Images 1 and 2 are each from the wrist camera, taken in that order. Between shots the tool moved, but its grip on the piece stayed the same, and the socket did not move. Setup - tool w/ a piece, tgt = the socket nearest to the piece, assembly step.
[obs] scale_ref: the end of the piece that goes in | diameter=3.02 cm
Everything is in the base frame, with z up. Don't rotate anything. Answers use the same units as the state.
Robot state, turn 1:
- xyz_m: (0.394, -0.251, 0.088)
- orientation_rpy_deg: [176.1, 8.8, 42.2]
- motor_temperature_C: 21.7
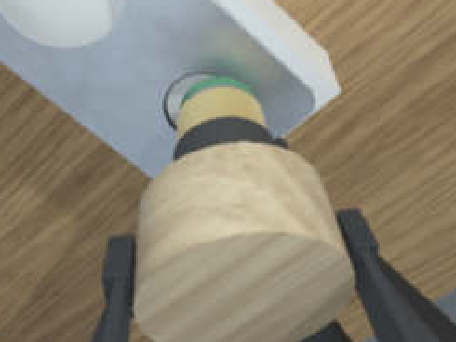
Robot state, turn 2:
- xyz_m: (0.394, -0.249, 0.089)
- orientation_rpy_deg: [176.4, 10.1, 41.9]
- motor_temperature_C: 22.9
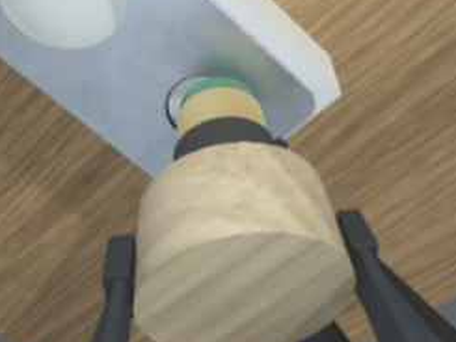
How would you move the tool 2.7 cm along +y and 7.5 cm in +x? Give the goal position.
(0.469, -0.222, 0.089)

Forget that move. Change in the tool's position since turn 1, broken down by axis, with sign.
(0.000, 0.002, 0.001)

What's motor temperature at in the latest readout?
22.9 C
